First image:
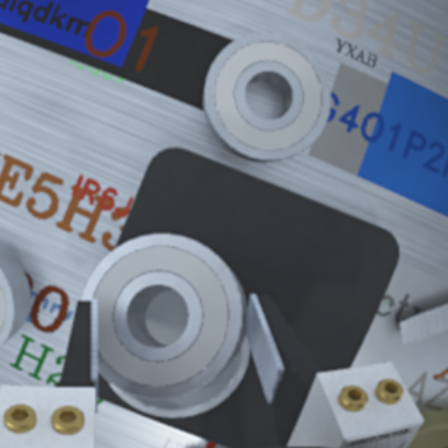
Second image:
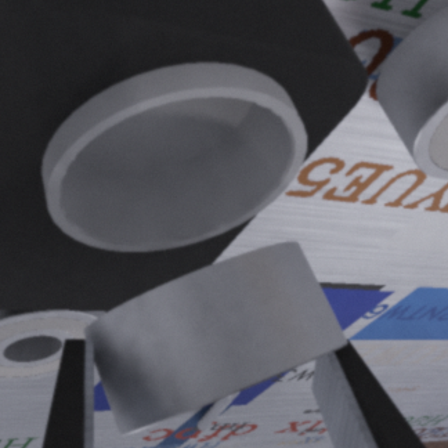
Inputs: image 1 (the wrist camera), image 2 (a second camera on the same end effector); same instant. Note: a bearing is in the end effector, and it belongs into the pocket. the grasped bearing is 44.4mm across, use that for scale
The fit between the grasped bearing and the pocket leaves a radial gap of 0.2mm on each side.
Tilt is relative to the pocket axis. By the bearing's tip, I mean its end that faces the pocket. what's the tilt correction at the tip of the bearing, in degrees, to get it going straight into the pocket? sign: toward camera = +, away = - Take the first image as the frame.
+16°

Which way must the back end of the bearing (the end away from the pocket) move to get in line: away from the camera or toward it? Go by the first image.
Away from the camera

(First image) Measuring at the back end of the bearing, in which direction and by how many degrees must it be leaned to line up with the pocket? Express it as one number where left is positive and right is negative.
-12°

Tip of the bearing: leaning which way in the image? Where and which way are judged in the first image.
Right

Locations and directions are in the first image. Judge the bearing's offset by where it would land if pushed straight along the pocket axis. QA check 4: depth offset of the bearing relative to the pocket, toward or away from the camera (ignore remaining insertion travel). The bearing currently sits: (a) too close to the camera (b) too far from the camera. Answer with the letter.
a
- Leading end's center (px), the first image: (172, 318)
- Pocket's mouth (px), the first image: (173, 350)
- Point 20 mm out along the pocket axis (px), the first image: (171, 372)
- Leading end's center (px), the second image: (191, 289)
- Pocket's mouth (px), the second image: (177, 180)
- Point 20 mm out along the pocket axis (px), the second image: (208, 273)
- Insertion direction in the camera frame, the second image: [-0.18, -0.74, 0.65]
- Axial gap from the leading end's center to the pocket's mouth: 15 mm
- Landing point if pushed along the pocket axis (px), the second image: (171, 224)
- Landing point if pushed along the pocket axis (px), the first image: (174, 305)

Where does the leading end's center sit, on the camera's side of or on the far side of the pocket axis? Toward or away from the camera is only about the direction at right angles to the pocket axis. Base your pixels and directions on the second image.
Far side
